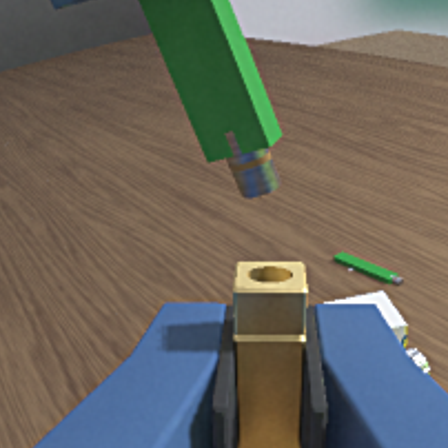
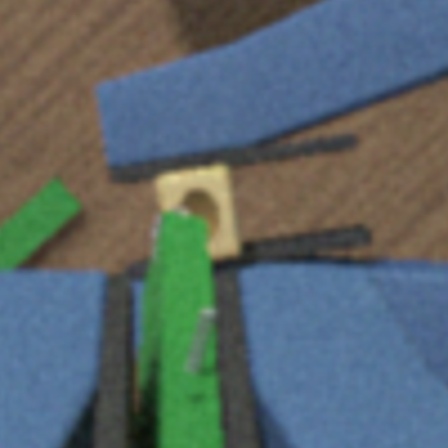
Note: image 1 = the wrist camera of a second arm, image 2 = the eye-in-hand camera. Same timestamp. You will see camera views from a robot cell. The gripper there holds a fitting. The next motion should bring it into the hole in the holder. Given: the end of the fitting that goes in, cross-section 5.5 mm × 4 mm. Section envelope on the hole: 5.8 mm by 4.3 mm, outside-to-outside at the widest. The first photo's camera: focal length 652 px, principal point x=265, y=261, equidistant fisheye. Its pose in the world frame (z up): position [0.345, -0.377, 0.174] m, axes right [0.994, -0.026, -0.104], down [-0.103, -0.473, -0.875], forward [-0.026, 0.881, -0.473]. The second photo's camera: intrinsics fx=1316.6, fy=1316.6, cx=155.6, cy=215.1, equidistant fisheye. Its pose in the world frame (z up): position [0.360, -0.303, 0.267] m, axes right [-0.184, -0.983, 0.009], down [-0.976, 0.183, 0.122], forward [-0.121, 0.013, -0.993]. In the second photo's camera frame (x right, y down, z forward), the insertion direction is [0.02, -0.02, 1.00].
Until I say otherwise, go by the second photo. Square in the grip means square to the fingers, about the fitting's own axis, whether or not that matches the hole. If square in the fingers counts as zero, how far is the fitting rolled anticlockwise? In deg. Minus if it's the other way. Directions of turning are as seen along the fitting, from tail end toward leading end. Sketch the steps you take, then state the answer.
Across its leading end, its midline runs from x=152, y=229 to x=193, y=238
Square in the fingers, that would run from x=152, y=233 to x=194, y=233
So it's rolled about 15° clockwise
Final answer: -15

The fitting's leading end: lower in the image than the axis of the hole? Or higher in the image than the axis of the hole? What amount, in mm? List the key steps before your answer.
Leading end at x=173, y=233, hole at x=199, y=215
Gap along the axis ≈ 10.2 mm
Pushed straight in, it lands at x=174, y=230
Its miss has a component of 14.3 px toward the bottom of the picture
Scale that way ≈ 9.78 px/mm
Offset = 14.3 / 9.78 = 1.5 mm
Final answer: Lower, 1.5 mm

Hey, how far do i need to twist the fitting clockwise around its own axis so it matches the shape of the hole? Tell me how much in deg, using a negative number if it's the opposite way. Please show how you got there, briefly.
Across its leading end, its midline runs from x=152, y=229 to x=193, y=238
Matched to the hole, that would run from x=152, y=236 to x=194, y=230
So it's rolled about 22° clockwise
Final answer: -22

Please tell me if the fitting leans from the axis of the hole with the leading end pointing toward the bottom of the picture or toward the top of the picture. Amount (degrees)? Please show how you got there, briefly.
Leading end at x=173, y=233
30 mm back along its center line: x=176, y=391
If it were straight, that would be at x=169, y=248
The difference has a component of 146.4 px toward the bottom of the picture
At about 13.66 px/mm, that's 146.4 / 13.66 = 10.7 mm
Its tail end leans asin(10.7 / 30) = 21° that way, so its leading end points toward the top of the picture
Final answer: Up, 21 deg

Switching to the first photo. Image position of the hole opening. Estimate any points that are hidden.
x=269, y=274

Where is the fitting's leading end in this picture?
x=261, y=190

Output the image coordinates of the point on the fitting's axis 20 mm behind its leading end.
x=199, y=37

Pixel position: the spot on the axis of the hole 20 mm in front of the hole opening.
x=270, y=118

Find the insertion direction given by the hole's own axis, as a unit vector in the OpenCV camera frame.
[0.00, 0.89, 0.46]

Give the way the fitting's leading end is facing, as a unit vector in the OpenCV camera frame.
[0.36, 0.85, 0.40]

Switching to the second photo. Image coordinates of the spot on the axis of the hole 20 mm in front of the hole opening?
x=201, y=220

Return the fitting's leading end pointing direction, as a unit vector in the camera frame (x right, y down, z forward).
[0.00, -0.38, 0.93]

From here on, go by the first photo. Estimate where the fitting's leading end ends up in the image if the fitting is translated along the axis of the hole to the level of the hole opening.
x=261, y=264
